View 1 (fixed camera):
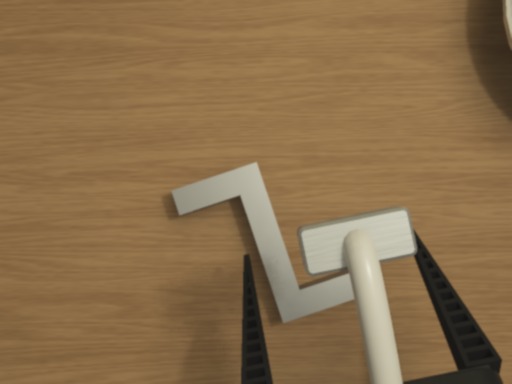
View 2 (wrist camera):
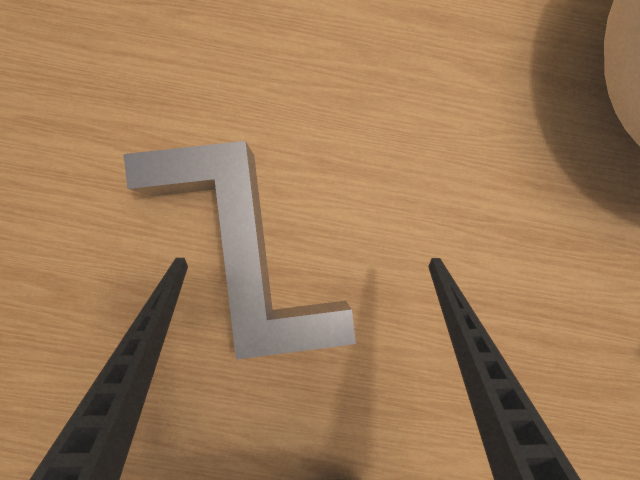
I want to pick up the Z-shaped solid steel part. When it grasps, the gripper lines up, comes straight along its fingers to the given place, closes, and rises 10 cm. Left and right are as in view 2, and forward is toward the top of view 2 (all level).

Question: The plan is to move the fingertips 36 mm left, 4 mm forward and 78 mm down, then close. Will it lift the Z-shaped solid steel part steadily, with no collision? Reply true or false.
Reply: false

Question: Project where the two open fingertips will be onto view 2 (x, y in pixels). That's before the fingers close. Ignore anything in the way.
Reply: (177, 249) and (334, 249)

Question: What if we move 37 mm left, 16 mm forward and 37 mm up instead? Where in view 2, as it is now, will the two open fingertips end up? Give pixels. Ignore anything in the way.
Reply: (14, 217) and (357, 219)

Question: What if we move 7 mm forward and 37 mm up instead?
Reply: (140, 248) and (473, 248)
